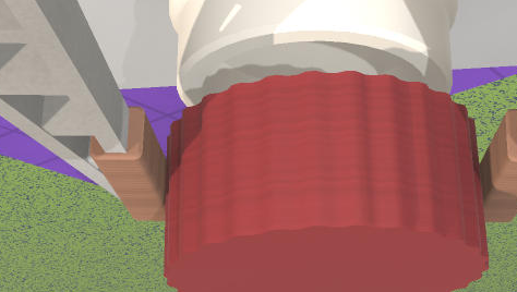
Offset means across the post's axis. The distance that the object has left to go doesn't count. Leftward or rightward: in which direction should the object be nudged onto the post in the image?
Leftward

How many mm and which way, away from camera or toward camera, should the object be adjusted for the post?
3 mm toward the camera.

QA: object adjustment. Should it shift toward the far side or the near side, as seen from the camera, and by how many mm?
Near side, 3 mm

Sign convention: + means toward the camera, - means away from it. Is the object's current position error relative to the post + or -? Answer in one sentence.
The error is -.

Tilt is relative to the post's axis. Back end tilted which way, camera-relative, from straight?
Toward the camera.

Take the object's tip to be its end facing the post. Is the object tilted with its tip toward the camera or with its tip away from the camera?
It's tilted 2° with its tip away from the camera.

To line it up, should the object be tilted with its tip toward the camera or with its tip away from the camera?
Tilt it 2° with its tip toward the camera.
